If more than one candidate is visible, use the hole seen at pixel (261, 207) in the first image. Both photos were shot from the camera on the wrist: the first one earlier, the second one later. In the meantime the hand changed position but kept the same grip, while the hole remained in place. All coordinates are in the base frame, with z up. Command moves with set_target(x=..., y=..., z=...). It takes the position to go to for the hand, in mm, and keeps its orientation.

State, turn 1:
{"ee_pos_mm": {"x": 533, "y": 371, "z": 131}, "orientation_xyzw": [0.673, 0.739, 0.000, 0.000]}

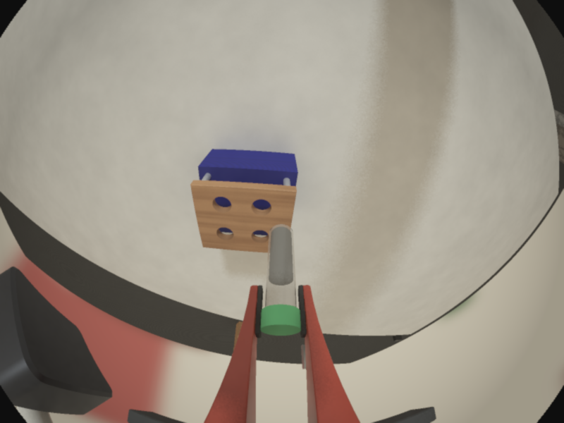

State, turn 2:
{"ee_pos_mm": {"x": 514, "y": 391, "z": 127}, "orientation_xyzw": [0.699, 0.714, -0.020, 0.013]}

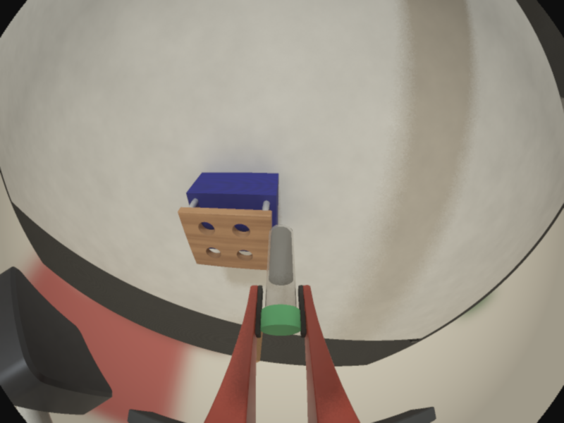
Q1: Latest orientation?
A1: [0.699, 0.714, -0.020, 0.013]

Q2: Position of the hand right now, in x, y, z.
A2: {"x": 514, "y": 391, "z": 127}
